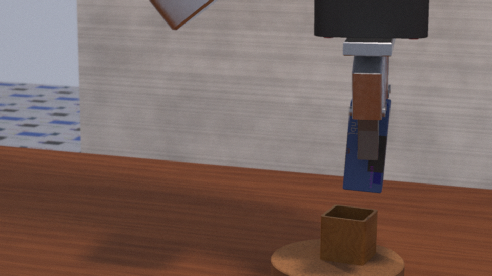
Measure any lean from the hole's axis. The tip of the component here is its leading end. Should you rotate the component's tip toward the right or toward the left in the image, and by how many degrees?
Toward the right, 3°
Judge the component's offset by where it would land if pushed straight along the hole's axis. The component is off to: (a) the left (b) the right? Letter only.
b
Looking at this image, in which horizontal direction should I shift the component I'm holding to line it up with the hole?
To the left.
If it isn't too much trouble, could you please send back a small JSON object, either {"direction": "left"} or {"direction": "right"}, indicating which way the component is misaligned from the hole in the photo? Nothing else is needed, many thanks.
{"direction": "right"}
